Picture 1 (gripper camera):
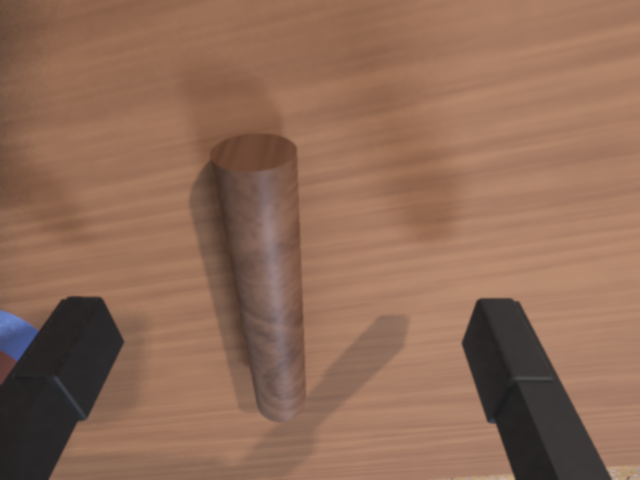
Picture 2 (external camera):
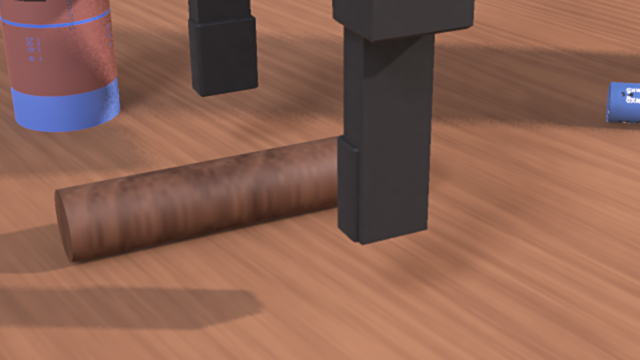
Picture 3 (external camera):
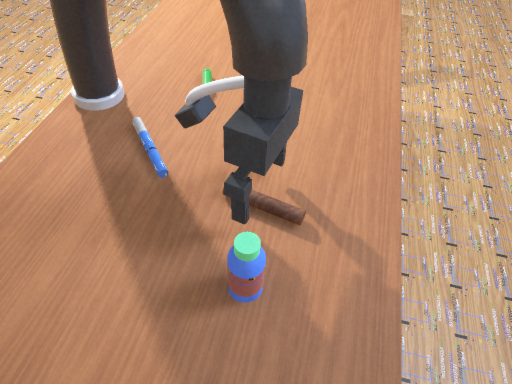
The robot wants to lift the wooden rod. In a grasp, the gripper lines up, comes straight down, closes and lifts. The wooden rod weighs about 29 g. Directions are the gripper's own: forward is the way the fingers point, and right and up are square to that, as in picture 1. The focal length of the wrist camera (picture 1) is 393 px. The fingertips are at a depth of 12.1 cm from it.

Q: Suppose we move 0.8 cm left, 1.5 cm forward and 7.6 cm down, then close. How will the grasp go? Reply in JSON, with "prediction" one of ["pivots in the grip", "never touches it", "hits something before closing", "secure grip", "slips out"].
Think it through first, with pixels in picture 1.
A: Open fingertips: (165, 403) and (402, 405)
Their height above the table: 1.2 cm
Way in: clear.
The fingers overlap it by 1.0 cm from their tips.
Width at the pads: 2.1 cm
Once gripped, the pads press on it about 5° from head-on.
Weight: about 29 g
Center of mass: (271, 307), 5.9 cm horizontally from the middle of where it's gripped
The pads can hold that.
Answer: {"prediction": "secure grip"}

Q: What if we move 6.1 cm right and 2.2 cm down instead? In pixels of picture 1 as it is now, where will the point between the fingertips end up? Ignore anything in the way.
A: (471, 363)

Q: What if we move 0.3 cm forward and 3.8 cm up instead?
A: (284, 215)

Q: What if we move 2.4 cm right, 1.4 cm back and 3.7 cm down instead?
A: (364, 426)

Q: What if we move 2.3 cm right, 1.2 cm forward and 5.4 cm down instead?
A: (353, 385)

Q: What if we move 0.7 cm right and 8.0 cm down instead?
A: (316, 442)

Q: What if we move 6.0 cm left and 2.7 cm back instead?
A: (50, 404)

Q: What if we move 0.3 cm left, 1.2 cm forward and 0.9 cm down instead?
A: (286, 312)
